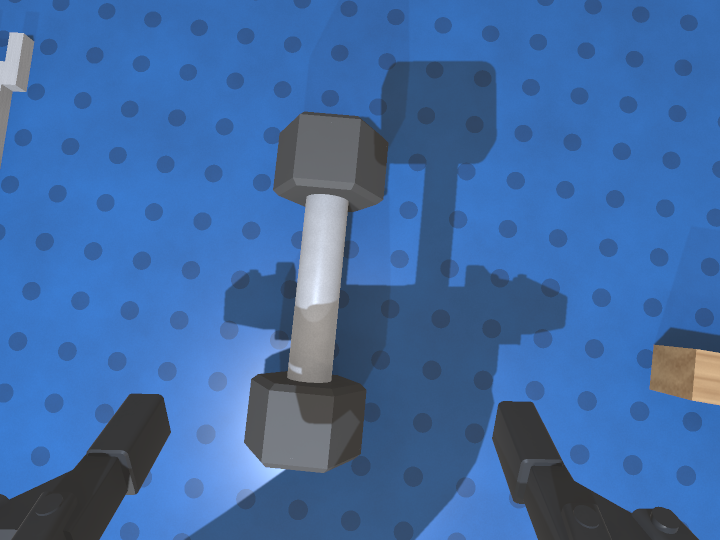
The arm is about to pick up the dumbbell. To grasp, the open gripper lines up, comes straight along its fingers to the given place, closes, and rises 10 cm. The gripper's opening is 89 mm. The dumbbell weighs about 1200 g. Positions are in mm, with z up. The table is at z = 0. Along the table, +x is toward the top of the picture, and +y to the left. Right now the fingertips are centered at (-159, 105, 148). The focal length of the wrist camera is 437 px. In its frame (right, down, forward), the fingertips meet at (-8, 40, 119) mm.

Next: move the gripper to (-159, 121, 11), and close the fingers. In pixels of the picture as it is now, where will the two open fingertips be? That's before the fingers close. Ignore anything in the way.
(244, 361) and (396, 364)

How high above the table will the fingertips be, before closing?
11 mm

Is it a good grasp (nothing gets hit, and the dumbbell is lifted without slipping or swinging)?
No.

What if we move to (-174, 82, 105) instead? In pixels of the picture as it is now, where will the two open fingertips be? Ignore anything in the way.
(278, 431) and (522, 436)

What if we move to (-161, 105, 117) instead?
(207, 399) and (467, 404)
